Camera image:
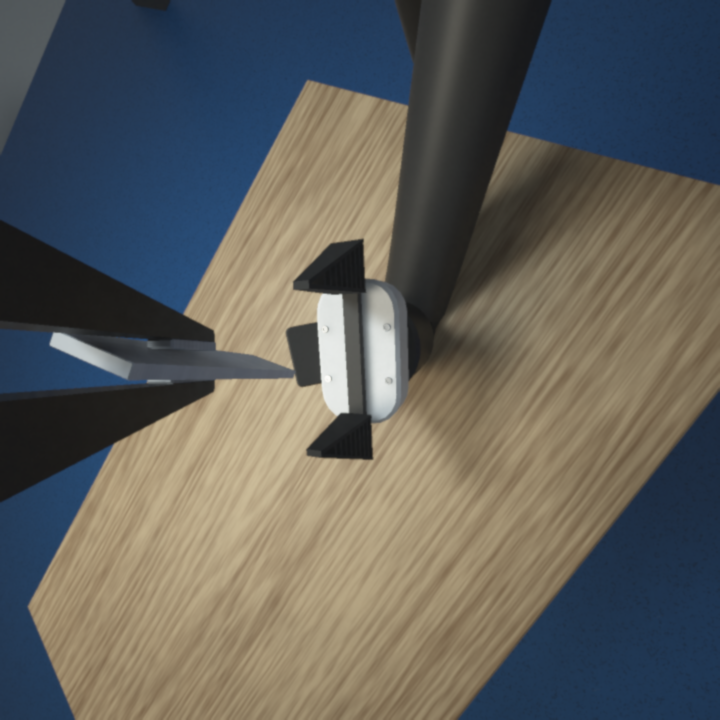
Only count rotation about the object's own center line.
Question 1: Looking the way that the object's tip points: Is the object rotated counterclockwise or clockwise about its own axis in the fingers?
Clockwise
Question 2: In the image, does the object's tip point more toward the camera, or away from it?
Away
